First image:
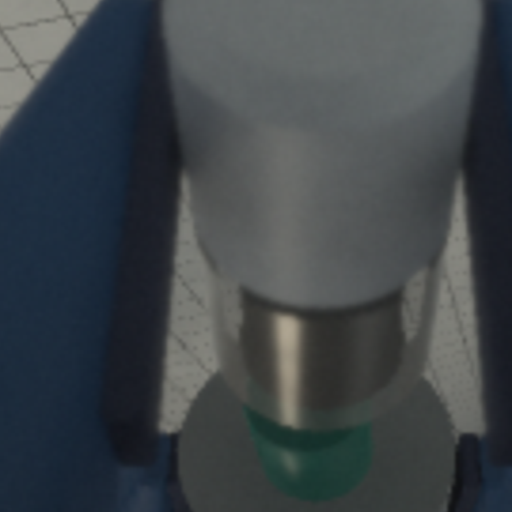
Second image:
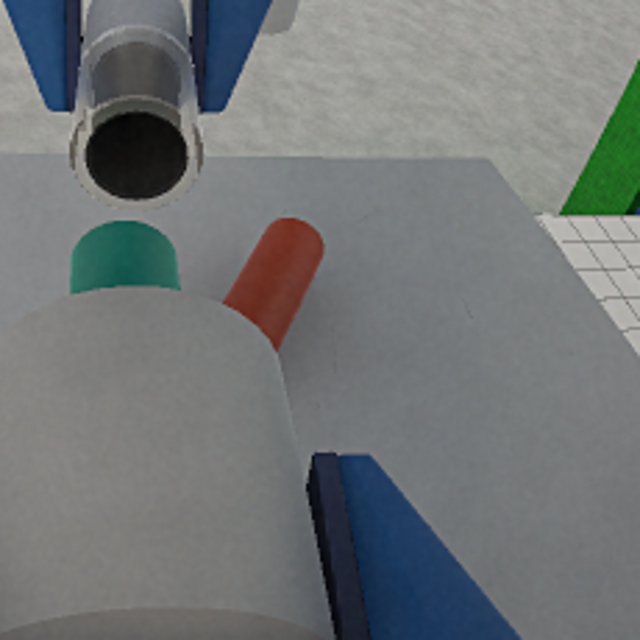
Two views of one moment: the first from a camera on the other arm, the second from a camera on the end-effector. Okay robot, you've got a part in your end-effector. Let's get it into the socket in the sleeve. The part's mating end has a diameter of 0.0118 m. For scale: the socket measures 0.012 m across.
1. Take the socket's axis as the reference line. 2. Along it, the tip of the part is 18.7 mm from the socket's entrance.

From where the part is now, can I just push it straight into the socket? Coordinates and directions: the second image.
Not yet. Tilt the part's tail end 2° to the left and 4° nearer to the camera, pivoting on its tip. Move the part 1 mm to the right and 2 mm nearer to the camera. Then guide it straight in.
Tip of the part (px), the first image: (306, 396)
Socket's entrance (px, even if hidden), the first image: (322, 338)
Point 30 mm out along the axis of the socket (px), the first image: (322, 455)
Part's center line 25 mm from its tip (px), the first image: (318, 462)
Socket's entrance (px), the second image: (136, 156)
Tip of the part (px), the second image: (123, 259)
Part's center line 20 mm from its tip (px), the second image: (130, 396)
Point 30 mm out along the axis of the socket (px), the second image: (137, 309)
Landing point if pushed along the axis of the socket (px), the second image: (125, 171)
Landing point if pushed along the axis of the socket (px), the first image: (304, 314)
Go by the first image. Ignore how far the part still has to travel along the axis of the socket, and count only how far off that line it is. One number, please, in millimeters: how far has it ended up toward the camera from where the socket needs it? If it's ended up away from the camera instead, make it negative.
-2 mm
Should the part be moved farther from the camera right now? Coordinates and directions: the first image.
No
